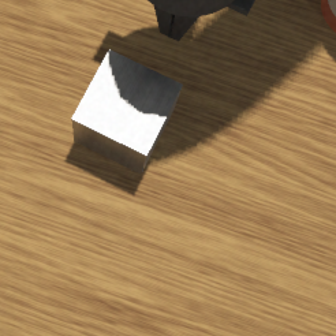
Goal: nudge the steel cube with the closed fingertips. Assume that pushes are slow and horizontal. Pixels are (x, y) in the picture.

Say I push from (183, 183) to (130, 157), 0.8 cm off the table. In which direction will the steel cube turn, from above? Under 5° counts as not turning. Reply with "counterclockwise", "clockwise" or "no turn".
clockwise
